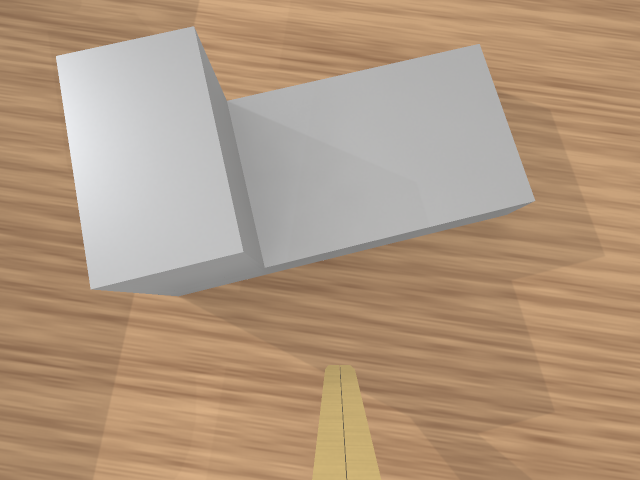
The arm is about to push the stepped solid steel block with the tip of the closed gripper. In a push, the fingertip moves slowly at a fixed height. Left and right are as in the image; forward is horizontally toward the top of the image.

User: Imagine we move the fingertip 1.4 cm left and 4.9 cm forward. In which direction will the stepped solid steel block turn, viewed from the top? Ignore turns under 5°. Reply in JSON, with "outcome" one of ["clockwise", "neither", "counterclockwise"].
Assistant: {"outcome": "neither"}
